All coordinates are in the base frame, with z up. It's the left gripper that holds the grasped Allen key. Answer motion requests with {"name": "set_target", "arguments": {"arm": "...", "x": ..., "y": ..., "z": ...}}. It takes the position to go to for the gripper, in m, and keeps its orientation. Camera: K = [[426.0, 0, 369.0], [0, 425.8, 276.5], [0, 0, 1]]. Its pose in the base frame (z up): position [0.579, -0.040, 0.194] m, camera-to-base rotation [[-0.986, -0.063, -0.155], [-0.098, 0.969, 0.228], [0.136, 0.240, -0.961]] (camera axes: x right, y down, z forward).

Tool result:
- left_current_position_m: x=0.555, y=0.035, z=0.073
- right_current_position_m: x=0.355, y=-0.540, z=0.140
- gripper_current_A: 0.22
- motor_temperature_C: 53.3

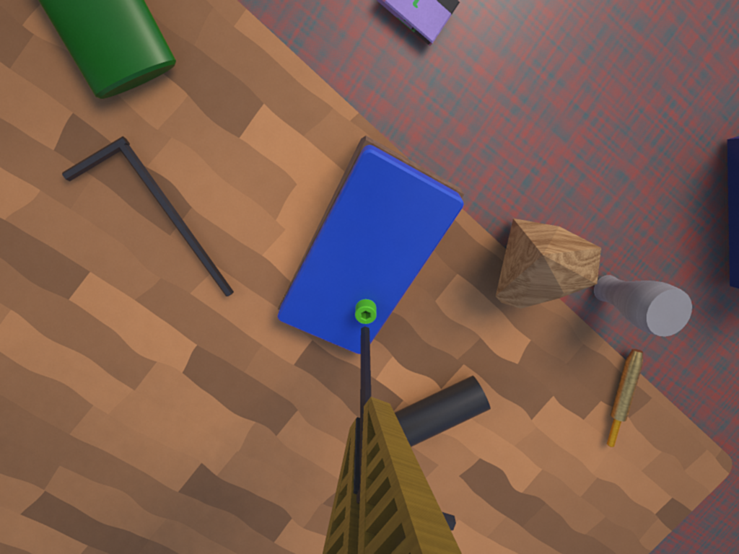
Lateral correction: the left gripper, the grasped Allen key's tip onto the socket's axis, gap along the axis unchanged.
{"name": "set_target", "arguments": {"arm": "left", "x": 0.555, "y": 0.032, "z": 0.074}}
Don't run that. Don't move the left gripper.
{"name": "set_target", "arguments": {"arm": "left", "x": 0.555, "y": 0.035, "z": 0.073}}
